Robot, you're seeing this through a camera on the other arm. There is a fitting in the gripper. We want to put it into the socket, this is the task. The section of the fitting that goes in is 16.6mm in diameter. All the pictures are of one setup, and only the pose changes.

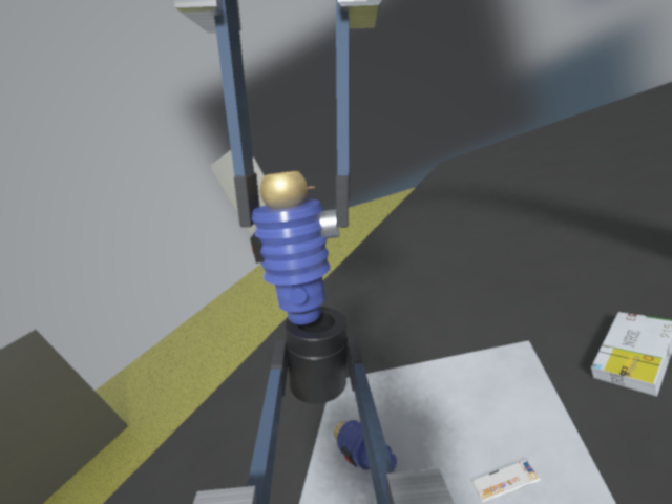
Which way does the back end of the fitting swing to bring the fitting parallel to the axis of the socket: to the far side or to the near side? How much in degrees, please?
near side, 1.1°
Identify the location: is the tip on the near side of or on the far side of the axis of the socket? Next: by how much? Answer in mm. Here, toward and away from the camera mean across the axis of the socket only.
far side, 3 mm
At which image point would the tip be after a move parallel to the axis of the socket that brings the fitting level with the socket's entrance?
(304, 319)
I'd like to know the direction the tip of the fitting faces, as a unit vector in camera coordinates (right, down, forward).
[0.11, 0.94, 0.32]

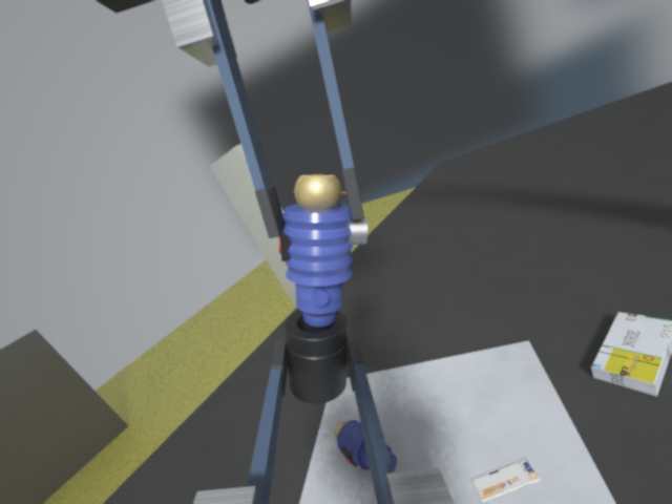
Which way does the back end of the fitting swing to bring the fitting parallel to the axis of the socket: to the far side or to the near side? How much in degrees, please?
near side, 1.7°
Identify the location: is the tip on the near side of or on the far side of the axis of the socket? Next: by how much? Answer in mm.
far side, 2 mm
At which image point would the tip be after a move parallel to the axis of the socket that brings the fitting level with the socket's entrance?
(319, 319)
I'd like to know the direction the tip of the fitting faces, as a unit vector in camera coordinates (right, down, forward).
[0.00, 0.95, 0.30]

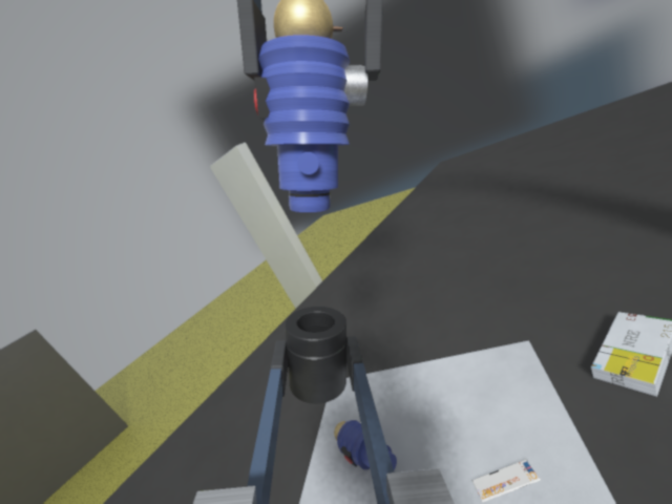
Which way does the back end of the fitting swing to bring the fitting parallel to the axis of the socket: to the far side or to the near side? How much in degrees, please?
near side, 1.6°
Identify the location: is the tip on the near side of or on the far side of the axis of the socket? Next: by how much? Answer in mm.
near side, 8 mm
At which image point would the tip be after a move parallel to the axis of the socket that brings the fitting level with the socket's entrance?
(314, 330)
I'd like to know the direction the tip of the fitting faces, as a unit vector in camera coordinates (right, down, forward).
[0.01, 0.95, 0.30]

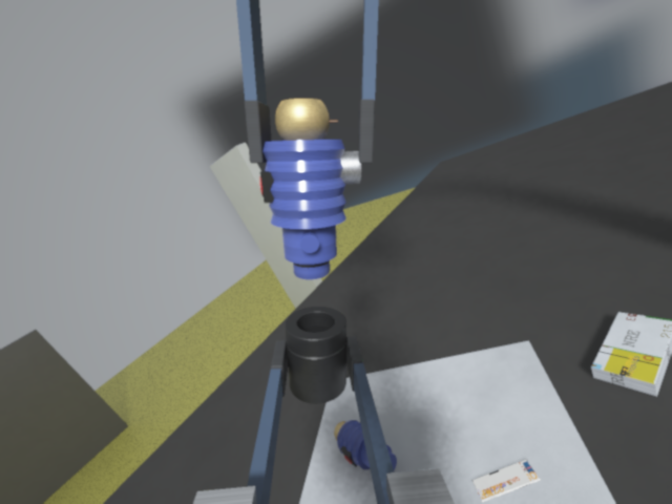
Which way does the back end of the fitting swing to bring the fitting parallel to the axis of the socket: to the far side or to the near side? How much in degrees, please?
far side, 0.2°
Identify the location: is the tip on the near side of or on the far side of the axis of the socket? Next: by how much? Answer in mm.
near side, 5 mm
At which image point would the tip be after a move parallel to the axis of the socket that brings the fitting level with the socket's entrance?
(314, 326)
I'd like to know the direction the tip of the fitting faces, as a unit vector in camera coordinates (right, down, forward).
[0.03, 0.94, 0.33]

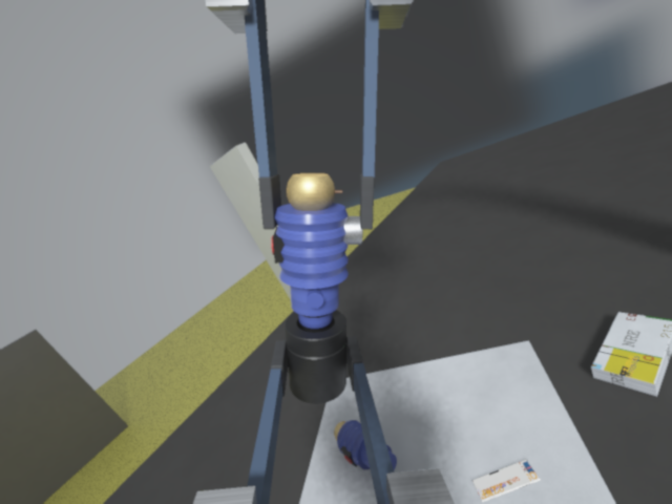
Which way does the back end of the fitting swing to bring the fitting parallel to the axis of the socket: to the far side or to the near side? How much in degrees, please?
0.0°
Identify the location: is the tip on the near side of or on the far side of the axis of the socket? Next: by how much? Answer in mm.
0 mm
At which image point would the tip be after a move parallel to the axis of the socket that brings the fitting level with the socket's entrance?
(315, 321)
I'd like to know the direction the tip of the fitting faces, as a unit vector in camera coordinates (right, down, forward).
[0.01, 0.94, 0.33]

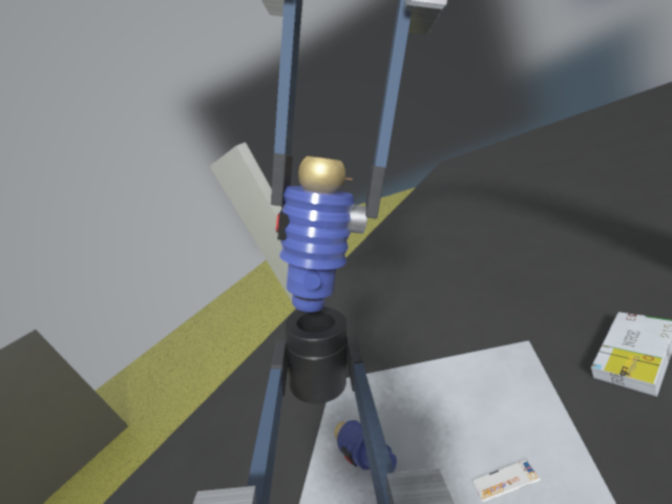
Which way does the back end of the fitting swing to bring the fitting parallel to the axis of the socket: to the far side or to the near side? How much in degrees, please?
near side, 1.9°
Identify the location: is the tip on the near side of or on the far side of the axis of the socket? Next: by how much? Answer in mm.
far side, 3 mm
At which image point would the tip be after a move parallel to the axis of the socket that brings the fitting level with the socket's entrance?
(308, 318)
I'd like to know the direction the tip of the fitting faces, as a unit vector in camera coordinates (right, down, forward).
[-0.12, 0.95, 0.28]

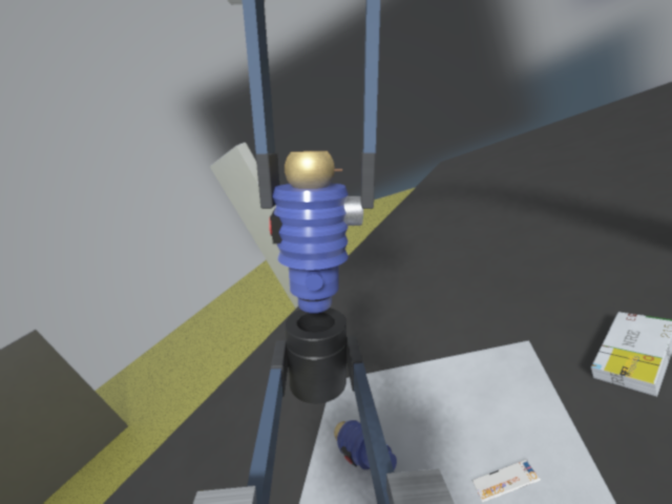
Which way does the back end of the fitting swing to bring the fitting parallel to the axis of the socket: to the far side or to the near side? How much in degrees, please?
0.0°
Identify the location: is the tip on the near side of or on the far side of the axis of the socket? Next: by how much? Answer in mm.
near side, 1 mm
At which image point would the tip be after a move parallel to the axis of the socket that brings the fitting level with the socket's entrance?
(315, 322)
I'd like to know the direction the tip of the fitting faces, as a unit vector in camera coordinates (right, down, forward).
[0.01, 0.94, 0.33]
